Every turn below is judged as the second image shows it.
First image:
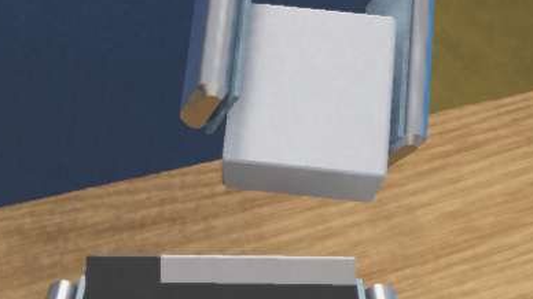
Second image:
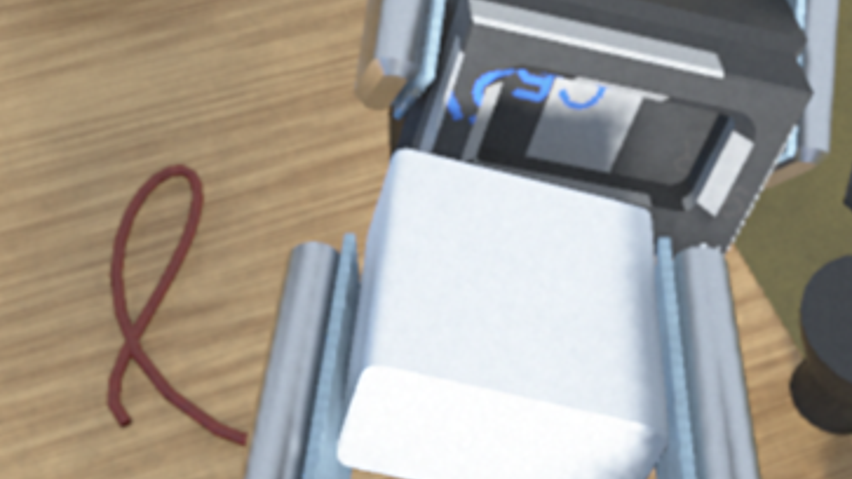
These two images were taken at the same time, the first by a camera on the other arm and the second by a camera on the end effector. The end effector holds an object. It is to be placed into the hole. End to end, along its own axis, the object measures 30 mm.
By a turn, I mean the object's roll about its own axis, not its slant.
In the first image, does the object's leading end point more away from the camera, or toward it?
Toward

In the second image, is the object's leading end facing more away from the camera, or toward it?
Away

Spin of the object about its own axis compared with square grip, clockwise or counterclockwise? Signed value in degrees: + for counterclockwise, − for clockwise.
-17
